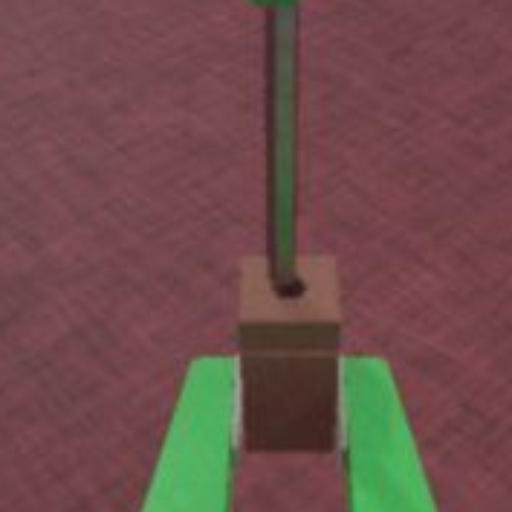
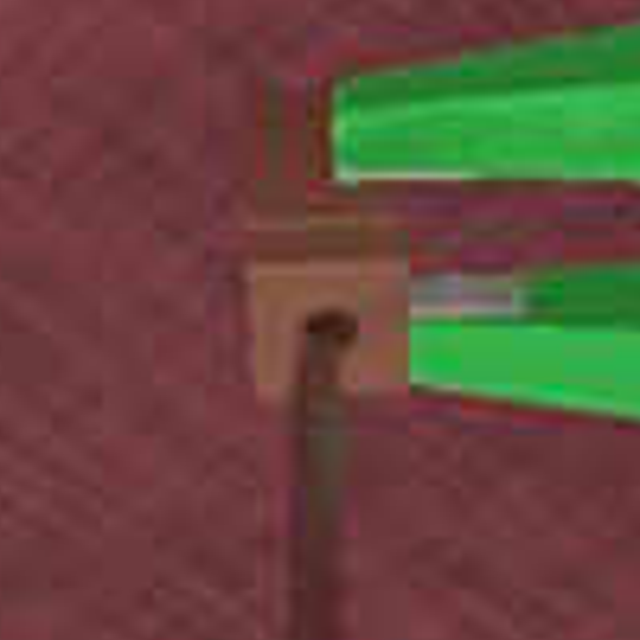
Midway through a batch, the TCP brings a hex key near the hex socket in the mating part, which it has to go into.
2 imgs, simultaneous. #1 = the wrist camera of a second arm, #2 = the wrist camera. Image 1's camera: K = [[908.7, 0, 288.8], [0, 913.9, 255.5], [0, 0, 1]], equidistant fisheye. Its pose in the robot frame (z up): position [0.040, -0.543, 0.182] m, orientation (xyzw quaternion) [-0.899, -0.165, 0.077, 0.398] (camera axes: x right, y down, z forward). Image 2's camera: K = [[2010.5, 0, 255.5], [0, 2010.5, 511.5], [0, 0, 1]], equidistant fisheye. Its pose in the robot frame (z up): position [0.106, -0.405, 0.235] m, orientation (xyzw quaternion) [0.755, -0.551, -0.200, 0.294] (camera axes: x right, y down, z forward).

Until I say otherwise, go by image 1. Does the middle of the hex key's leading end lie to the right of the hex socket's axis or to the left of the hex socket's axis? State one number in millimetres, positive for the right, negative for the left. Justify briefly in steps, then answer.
Tip at (281, 277), hex socket at (289, 286)
Gap along the axis ≈ 0.7 mm
Pushed straight in, it lands at (281, 280)
Its miss has a component of 7.4 px to the left
Scale that way ≈ 6.5 px/mm
Offset = 7.4 / 6.5 = 1.1 mm
So: -1.1
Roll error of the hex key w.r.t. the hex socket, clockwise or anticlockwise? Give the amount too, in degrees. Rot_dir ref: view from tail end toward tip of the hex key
Hard to tell from this view: somewhere between 7° anticlockwise and 38° anticlockwise. I'd look again from closer, or from another side.
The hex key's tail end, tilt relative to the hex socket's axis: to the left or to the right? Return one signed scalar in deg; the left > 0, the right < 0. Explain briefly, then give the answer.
Tip at (281, 277)
30 mm back along its center line: (282, 106)
If it were straight, that would be at (280, 112)
The difference has a component of 1.3 px to the right
At about 7.49 px/mm, that's 1.3 / 7.49 = 0.2 mm
Its tail end leans asin(0.2 / 30) = 0° that way
So: 0
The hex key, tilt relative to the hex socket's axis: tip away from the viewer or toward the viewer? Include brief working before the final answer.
Tip at (281, 277)
30 mm back along its center line: (282, 106)
If it were straight, that would be at (280, 112)
The difference has a component of 6.1 px away from the viewer
At about 4.08 px/mm, that's 6.1 / 4.08 = 1.5 mm
Its tail end leans asin(1.5 / 30) = 3° that way, so its tip points toward the viewer
So: toward
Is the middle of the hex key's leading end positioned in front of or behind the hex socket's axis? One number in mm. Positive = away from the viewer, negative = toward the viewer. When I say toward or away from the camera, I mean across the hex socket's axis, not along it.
1.2
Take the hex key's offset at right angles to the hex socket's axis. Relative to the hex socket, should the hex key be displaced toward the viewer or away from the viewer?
Toward the viewer
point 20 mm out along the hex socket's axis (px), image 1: (289, 182)
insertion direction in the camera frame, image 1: [0.00, 0.74, 0.67]
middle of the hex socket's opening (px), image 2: (330, 333)
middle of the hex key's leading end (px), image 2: (317, 348)
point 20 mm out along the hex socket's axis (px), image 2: (341, 472)
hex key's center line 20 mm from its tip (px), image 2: (316, 487)
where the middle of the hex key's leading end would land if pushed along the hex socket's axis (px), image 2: (317, 343)
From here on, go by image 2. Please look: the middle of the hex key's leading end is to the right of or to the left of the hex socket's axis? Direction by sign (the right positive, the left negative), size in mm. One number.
-1.3
